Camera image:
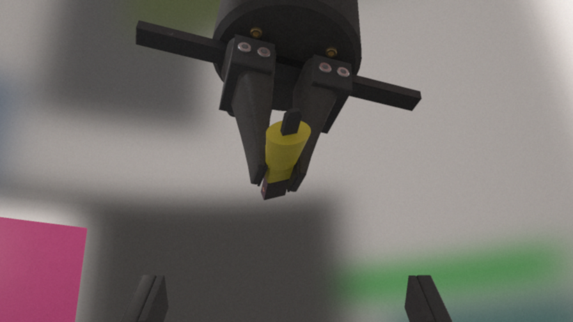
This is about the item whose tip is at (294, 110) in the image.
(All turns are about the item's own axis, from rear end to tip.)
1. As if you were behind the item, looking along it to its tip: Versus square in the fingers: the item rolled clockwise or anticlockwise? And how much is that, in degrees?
Clockwise, 23°
